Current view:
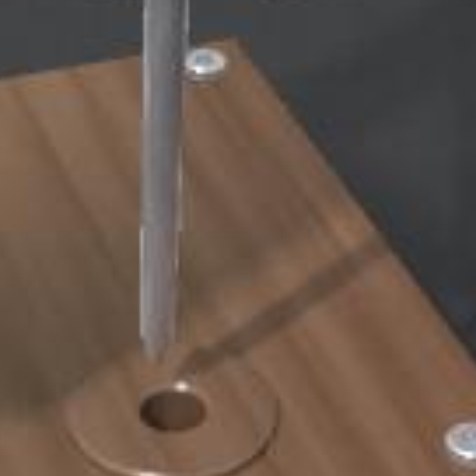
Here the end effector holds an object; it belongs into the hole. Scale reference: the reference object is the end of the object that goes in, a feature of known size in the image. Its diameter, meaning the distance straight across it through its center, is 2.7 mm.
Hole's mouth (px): x=173, y=407
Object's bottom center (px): x=156, y=365
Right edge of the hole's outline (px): x=206, y=406
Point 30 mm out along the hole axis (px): x=152, y=51
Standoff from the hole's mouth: 3.1 mm
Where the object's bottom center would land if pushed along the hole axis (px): x=158, y=396
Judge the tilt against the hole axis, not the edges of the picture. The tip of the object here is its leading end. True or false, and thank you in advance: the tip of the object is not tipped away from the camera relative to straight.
False
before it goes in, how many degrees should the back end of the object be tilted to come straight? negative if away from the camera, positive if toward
-11°
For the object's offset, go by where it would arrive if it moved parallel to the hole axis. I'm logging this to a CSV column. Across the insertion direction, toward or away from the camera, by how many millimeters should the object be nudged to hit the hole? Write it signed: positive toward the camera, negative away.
1.4
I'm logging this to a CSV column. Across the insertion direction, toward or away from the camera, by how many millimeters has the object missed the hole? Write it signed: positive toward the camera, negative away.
-1.4
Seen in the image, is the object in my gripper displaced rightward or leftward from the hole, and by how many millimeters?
Leftward, 1.2 mm
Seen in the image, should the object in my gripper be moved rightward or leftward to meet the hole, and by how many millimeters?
Rightward, 1.2 mm
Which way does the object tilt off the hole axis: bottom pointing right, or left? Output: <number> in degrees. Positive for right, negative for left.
-4
